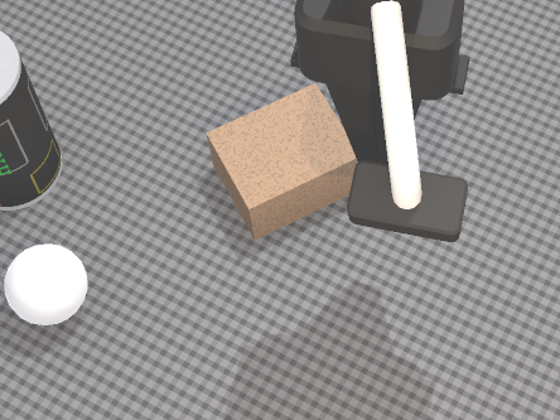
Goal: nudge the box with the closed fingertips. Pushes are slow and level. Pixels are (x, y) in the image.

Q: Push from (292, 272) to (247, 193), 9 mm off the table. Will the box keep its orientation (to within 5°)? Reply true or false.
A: false
